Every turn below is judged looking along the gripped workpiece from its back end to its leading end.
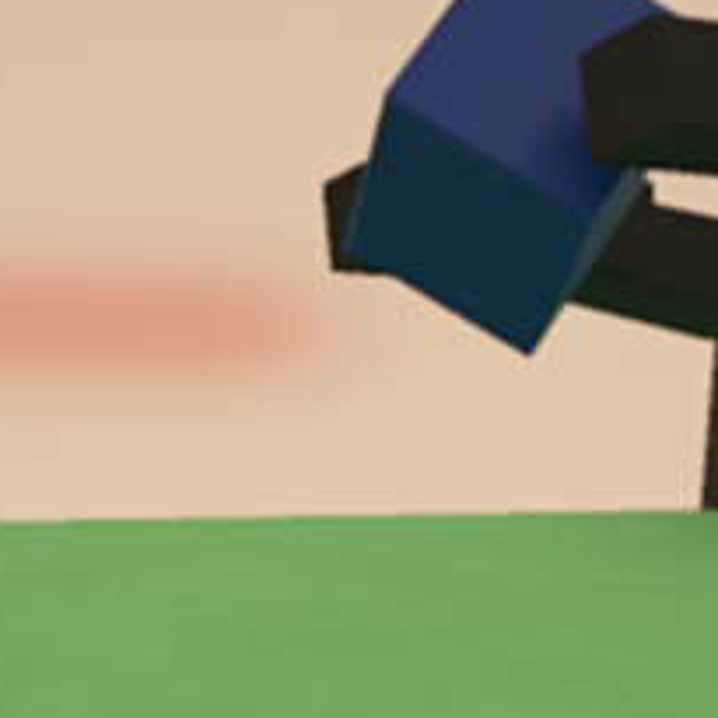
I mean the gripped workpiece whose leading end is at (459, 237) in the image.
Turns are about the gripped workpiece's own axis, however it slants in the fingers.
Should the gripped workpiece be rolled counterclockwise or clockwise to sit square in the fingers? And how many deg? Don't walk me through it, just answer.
counterclockwise, 32.0 degrees
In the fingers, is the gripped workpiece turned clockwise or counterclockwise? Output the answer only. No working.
clockwise
